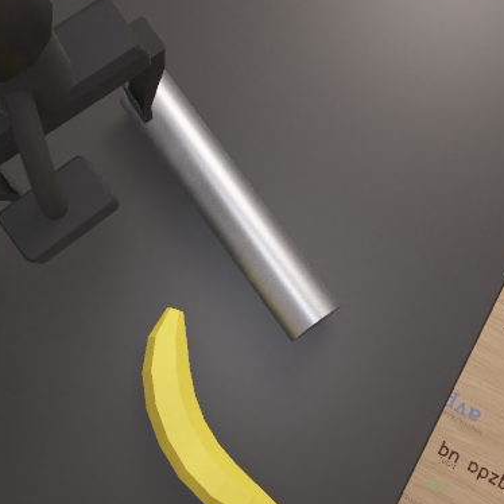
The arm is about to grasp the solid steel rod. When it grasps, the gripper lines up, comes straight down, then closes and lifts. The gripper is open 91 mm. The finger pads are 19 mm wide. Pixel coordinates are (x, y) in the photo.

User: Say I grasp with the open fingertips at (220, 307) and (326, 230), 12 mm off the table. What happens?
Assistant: It swings in the fingers, since they grip too far from its center of mass.
